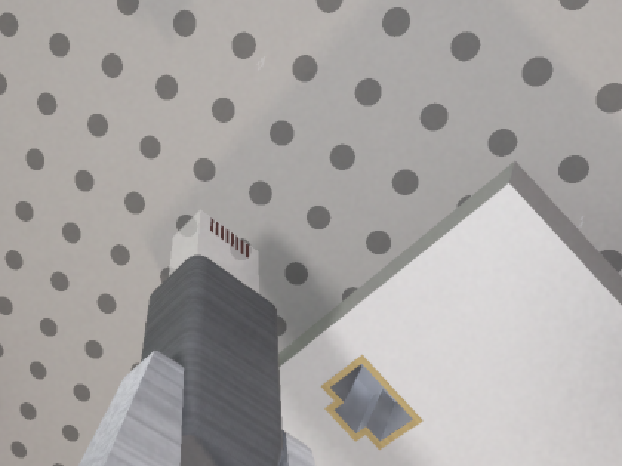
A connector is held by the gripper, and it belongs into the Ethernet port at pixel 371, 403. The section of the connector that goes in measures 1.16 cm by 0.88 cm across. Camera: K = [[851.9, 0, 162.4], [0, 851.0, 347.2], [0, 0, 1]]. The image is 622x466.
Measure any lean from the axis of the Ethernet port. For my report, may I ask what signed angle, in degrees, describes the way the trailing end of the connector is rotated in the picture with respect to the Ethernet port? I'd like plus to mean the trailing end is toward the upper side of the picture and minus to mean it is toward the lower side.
-17.9°
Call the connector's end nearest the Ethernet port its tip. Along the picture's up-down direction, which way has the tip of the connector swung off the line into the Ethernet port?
Upward
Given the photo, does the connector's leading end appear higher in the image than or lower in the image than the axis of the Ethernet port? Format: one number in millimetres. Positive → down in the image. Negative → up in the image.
-24.2
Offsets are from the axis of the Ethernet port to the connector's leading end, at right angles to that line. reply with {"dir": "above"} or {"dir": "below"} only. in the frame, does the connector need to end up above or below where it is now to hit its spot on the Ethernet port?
{"dir": "below"}
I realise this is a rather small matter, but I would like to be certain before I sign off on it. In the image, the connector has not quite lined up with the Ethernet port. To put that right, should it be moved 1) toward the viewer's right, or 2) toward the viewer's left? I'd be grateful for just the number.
1
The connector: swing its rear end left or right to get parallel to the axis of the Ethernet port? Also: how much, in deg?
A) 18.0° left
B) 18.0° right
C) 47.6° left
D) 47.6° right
A
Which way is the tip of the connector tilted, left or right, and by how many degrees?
Left, 18.0 degrees
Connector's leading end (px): (215, 243)
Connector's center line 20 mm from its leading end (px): (212, 326)
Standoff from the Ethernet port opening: 3.7 mm
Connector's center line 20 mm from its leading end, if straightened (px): (164, 282)
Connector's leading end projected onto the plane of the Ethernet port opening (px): (223, 237)
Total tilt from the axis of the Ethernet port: 25.9°
